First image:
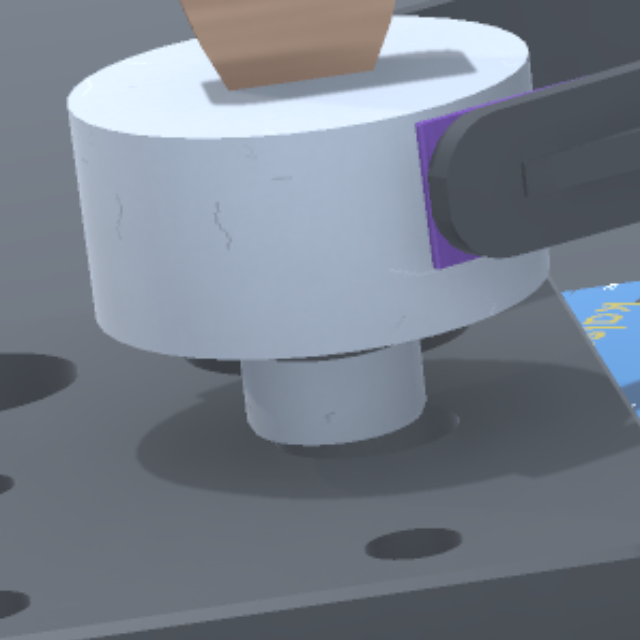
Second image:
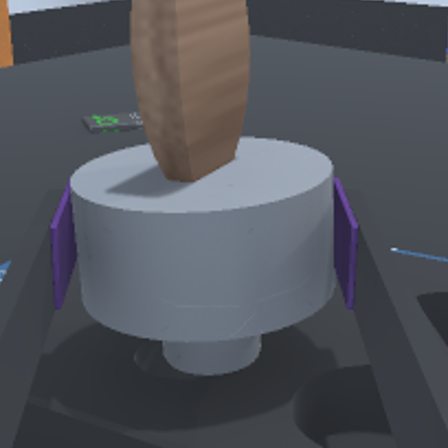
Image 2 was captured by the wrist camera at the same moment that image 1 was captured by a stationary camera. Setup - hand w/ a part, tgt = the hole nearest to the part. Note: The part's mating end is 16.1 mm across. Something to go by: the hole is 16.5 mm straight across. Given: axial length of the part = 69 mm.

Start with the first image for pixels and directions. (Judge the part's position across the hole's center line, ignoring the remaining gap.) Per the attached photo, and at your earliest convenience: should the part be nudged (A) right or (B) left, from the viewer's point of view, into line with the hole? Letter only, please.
A

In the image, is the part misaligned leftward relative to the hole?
Yes

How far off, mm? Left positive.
2 mm

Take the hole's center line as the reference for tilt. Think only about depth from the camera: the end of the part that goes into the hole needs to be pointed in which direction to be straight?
Toward the camera

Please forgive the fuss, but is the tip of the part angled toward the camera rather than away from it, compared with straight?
No

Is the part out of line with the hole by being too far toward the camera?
No

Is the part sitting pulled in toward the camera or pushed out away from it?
Pushed out away from the camera, 4 mm.
